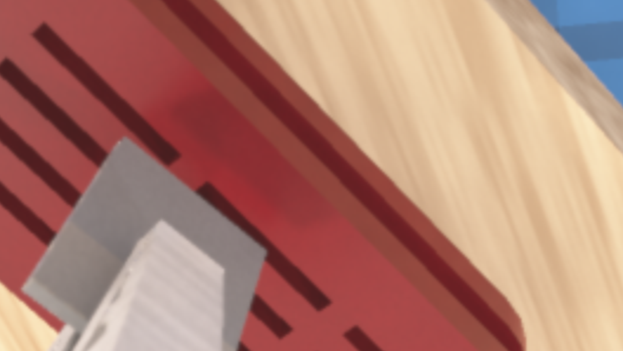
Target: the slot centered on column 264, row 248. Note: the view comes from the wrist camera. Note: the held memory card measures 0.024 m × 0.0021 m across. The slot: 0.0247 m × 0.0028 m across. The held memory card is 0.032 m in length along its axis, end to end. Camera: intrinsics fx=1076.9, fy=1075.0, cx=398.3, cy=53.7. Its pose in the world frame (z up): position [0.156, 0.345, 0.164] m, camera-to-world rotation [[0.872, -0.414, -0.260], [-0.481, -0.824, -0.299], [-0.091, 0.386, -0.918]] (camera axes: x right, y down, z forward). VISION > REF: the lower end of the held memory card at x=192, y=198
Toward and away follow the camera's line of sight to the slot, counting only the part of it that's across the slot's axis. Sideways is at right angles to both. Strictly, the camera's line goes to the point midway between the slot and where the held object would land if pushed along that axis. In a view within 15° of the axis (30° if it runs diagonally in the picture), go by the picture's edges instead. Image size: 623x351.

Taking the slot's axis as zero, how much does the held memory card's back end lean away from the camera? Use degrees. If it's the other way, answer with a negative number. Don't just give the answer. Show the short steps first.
If it were straight, the held memory card would be seen about 34° from end-on
It's seen about 33° from end-on
Its back end leans 34 - 33 = 1° toward the camera, so its leading end points away from the camera
Answer: -1

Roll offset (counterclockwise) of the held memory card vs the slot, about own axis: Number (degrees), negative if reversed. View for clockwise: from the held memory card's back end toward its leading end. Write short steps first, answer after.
Across its leading end, its midline runs from x=120, y=140 to x=261, y=255
Matched to the slot, that would run from x=125, y=135 to x=256, y=259
So it's rolled about 5° counterclockwise
Answer: 5

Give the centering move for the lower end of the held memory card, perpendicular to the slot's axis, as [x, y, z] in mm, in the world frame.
[2.5, -12.4, 0.0]

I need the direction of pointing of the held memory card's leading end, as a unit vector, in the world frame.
[-0.04, 0.01, -1.00]

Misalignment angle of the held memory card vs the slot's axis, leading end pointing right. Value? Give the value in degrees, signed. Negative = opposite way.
-2

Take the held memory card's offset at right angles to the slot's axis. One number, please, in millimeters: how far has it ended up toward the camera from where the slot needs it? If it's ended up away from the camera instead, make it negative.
+5.5 mm

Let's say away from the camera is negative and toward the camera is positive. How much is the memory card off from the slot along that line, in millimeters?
+5.5 mm

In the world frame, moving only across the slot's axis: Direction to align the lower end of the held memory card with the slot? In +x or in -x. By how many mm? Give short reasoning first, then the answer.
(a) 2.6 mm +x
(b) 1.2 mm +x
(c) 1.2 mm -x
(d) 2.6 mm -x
Move right ≈ 11.4 mm, along [0.61, -0.79, 0.00]
Move away from the camera ≈ 5.5 mm, along [-0.79, -0.61, 0.00]
x: 11.4 × 0.61 + 5.5 × -0.79 = 2.6 mm
Answer: a

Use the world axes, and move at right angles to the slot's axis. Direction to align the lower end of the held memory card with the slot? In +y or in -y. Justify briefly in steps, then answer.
Move right ≈ 11.4 mm, along [0.61, -0.79, 0.00]
Move away from the camera ≈ 5.5 mm, along [-0.79, -0.61, 0.00]
y: 11.4 × -0.79 + 5.5 × -0.61 = -12.4 mm
Answer: -y

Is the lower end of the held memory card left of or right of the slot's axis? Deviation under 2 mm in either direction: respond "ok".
Left

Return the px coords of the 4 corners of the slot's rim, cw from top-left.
x=193, y=191, x=207, y=180, x=333, y=302, x=318, y=312

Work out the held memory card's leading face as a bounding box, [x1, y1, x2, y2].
[115, 135, 266, 259]

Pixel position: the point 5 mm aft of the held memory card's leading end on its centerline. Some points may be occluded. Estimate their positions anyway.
x=183, y=218

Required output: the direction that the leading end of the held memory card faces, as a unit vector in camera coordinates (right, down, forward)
[0.05, -0.38, 0.92]

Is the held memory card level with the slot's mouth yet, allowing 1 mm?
No

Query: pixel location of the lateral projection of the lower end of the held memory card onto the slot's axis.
x=258, y=264

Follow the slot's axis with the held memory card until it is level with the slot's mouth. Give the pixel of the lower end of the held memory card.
x=200, y=183

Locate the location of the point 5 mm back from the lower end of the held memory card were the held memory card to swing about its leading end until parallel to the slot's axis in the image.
x=181, y=219
